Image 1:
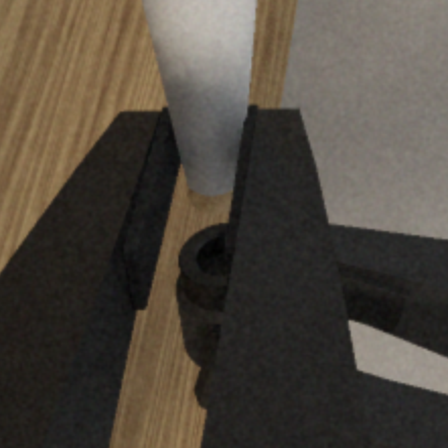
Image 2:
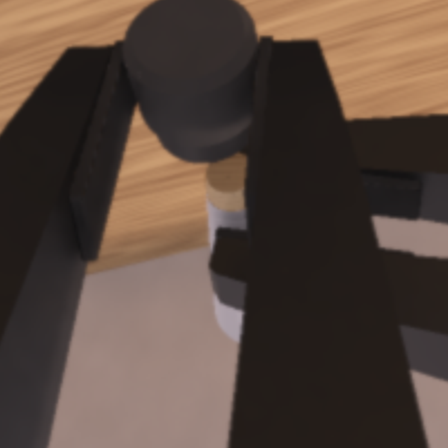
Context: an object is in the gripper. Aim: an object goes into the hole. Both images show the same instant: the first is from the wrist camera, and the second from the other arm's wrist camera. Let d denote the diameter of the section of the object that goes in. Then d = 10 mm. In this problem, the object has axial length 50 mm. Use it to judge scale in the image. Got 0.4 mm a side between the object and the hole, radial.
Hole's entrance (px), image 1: (223, 253)
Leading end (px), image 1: (215, 197)
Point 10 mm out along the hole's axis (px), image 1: (218, 214)
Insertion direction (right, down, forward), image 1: [0.04, 0.86, 0.51]
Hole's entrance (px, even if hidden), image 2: (207, 120)
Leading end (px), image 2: (230, 172)
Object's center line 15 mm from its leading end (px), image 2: (240, 216)
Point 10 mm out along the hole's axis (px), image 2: (214, 151)
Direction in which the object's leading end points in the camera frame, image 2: [-0.06, -0.70, -0.71]
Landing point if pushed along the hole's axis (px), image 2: (219, 122)
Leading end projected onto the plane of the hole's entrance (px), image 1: (224, 261)

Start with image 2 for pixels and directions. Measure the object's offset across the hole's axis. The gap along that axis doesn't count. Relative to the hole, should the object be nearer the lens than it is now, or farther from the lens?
Farther

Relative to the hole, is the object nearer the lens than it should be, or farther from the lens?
Nearer

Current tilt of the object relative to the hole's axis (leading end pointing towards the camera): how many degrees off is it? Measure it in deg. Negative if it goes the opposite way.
-3.1

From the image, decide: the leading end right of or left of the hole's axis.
Right

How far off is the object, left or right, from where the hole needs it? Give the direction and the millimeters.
2 mm right
